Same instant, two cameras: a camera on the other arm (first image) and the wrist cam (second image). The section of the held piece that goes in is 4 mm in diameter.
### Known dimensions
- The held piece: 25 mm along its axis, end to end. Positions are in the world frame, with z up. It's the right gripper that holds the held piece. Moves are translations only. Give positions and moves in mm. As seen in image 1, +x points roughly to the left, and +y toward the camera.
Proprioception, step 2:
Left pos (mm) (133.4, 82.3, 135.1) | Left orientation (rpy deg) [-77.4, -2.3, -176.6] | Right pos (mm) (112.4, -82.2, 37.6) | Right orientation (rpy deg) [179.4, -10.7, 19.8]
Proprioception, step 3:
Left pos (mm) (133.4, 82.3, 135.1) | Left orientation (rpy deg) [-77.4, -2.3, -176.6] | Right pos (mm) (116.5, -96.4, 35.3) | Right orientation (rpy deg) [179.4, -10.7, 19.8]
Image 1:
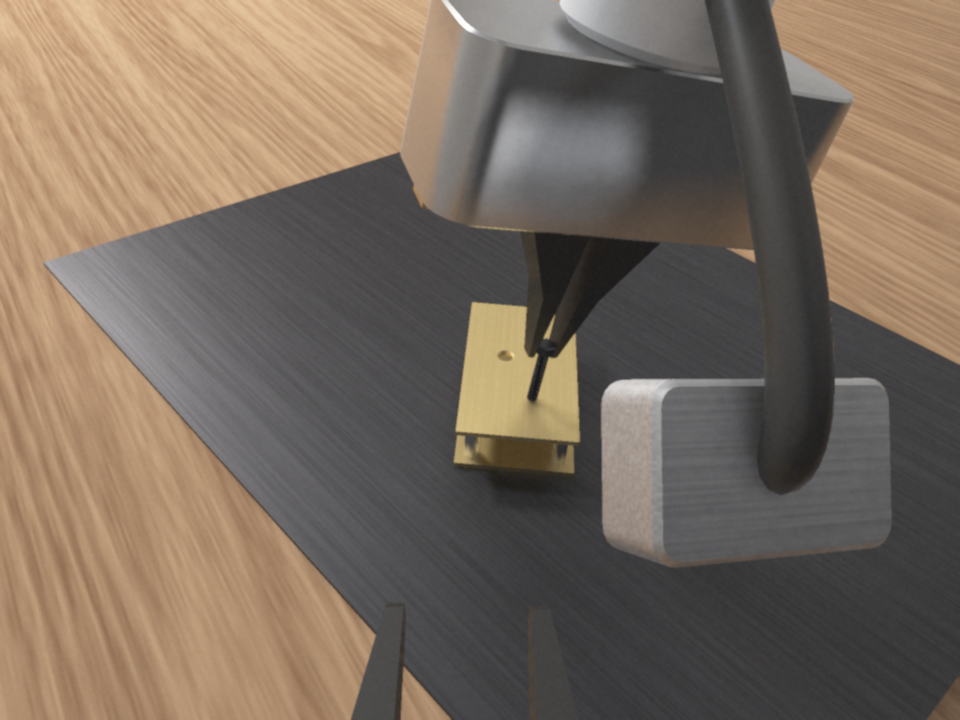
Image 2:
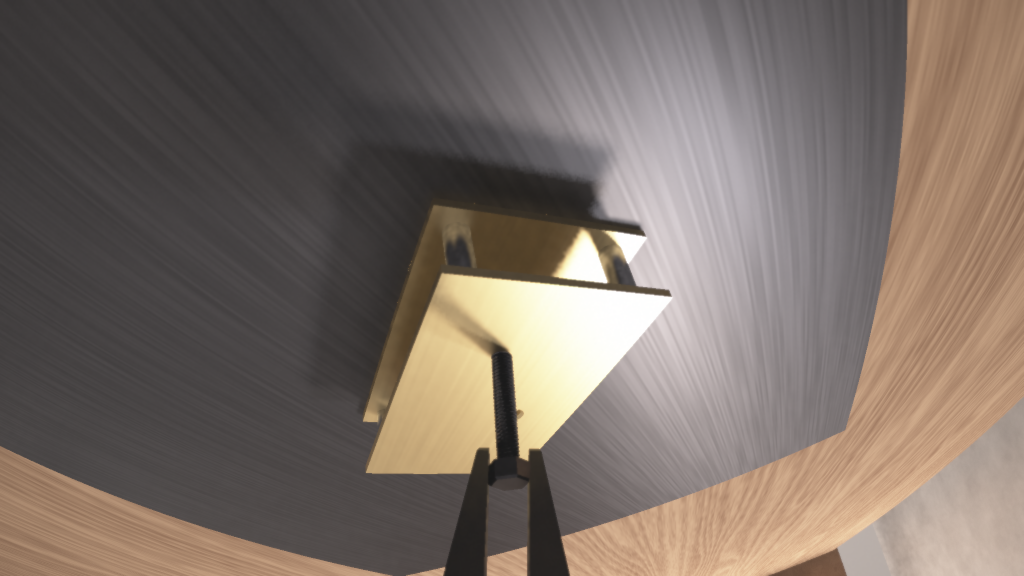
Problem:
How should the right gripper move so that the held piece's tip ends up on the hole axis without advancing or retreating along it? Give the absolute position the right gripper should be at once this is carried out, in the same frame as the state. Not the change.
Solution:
(126.8, -120.5, 35.3)
